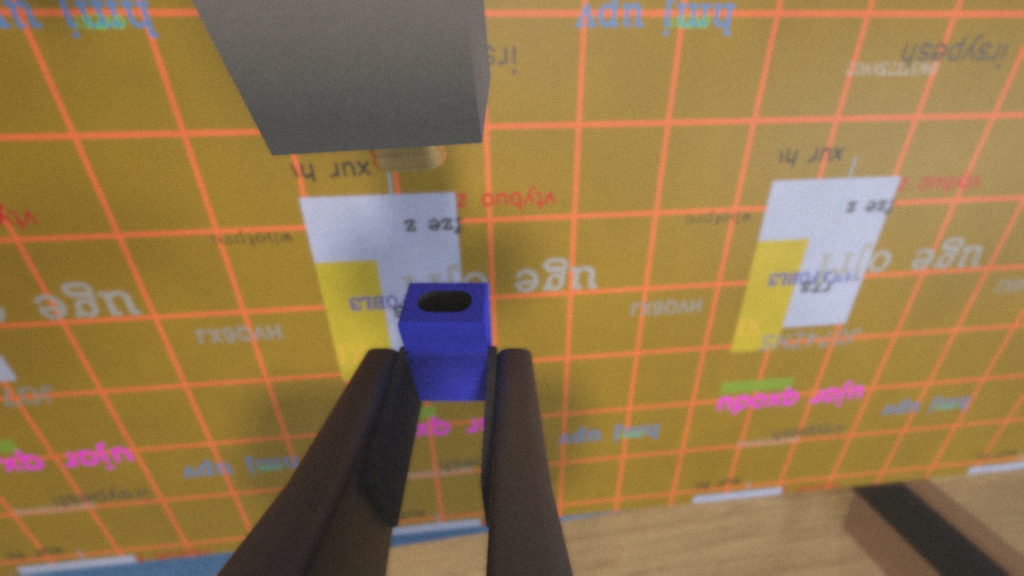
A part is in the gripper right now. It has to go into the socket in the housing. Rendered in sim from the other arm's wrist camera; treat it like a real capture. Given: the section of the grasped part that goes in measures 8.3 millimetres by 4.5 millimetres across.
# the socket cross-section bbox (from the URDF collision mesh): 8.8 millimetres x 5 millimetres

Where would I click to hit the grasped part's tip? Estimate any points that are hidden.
(410, 161)

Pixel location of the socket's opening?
(444, 301)

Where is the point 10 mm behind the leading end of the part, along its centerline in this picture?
(385, 64)

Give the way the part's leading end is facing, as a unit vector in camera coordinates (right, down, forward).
[0.06, 0.71, 0.70]

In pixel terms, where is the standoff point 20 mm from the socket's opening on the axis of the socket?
(426, 190)

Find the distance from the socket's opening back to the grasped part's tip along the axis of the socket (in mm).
25.0

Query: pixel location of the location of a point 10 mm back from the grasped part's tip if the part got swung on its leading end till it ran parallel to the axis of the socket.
(392, 63)

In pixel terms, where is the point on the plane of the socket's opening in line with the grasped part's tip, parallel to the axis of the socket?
(439, 312)

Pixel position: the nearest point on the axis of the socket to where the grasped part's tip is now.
(419, 152)

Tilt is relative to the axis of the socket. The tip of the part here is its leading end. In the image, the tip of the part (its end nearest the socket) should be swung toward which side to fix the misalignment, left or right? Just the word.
left

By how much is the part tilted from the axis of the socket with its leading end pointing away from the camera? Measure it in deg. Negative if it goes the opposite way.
0

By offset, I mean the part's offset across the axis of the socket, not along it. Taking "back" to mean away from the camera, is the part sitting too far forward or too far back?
too far forward

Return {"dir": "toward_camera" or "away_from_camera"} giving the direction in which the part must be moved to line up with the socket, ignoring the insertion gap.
{"dir": "away_from_camera"}

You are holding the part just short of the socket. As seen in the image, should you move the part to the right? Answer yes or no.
Yes

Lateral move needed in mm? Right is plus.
1.2 mm

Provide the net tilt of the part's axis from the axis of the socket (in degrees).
4
